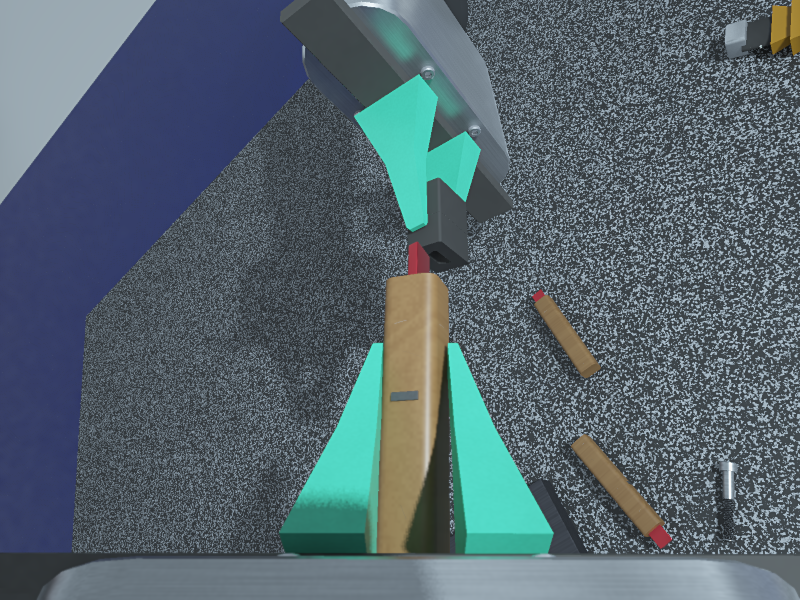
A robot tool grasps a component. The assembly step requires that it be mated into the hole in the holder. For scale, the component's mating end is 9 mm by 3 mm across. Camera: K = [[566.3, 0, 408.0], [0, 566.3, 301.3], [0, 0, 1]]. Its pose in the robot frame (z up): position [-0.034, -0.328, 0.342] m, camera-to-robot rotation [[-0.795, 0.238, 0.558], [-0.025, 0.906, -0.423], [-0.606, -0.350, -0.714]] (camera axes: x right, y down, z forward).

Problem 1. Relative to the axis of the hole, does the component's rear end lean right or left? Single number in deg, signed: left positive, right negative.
1

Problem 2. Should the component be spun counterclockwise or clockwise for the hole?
Counterclockwise

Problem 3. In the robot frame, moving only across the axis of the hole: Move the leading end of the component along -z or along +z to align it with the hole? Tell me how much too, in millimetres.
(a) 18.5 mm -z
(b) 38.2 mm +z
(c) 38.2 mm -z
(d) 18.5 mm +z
c

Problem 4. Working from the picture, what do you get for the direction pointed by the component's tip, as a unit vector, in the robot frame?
[-0.03, -1.00, 0.04]

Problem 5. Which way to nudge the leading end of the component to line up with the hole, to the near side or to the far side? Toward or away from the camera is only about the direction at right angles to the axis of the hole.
Far side

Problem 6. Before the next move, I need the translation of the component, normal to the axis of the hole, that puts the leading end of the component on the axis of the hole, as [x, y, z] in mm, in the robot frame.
[19.8, -1.5, -38.2]

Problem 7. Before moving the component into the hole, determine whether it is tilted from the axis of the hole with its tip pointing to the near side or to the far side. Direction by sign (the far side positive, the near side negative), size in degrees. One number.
-1

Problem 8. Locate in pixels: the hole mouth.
(438, 258)

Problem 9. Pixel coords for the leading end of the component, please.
(418, 250)

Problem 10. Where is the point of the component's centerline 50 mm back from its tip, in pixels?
(414, 458)

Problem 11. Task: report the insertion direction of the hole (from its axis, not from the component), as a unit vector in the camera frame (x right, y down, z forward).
[0.00, -0.92, 0.39]

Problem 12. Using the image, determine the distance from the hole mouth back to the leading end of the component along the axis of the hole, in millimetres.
20.1 mm

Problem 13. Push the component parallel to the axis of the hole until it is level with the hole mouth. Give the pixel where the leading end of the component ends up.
(417, 182)

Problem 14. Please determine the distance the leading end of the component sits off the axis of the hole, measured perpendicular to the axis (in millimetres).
43.1 mm
